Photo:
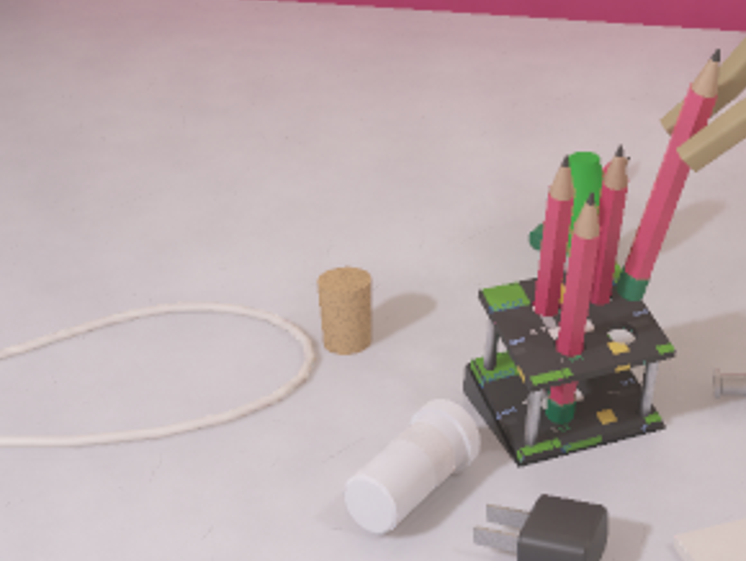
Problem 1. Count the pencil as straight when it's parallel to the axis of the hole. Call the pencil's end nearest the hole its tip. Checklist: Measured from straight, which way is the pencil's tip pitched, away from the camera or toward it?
The tip is pitched 4° toward the camera.

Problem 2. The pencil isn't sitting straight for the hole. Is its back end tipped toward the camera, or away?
Away

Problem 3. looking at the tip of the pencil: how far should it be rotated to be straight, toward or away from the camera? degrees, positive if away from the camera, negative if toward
+4°

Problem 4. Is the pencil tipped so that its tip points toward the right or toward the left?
Its tip points toward the left.
